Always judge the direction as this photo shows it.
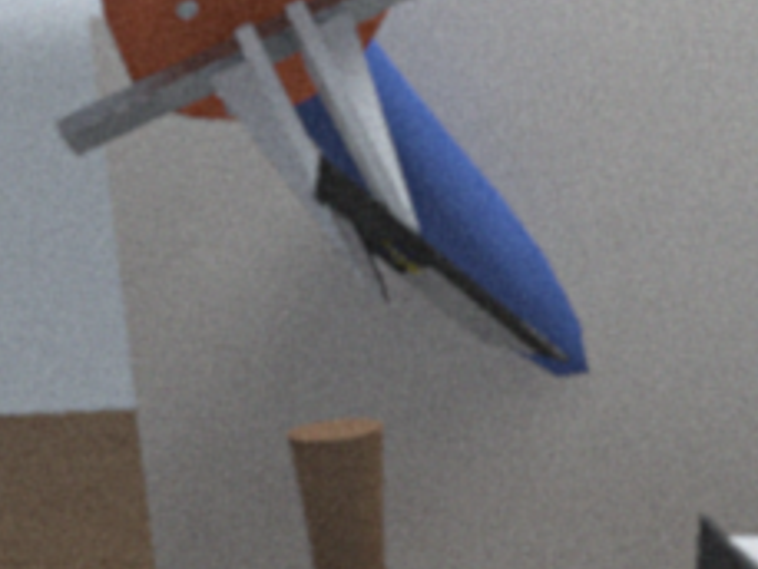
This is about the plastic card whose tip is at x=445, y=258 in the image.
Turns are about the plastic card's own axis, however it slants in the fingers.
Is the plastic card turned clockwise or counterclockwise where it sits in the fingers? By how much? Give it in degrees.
25.3° counterclockwise

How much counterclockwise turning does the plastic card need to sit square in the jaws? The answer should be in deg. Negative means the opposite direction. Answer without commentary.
-25.3

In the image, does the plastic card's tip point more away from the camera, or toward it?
toward
